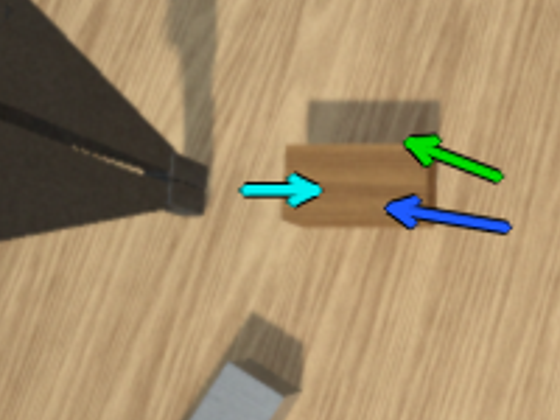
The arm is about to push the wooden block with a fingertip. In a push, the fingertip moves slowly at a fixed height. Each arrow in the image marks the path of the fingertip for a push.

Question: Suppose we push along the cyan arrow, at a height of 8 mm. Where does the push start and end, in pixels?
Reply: From (245, 190) to (315, 190)

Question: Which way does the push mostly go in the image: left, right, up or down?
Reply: right

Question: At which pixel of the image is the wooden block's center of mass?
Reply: (363, 187)

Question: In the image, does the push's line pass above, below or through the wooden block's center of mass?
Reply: Through it

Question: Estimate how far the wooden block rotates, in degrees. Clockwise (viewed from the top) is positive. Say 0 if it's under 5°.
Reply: 0
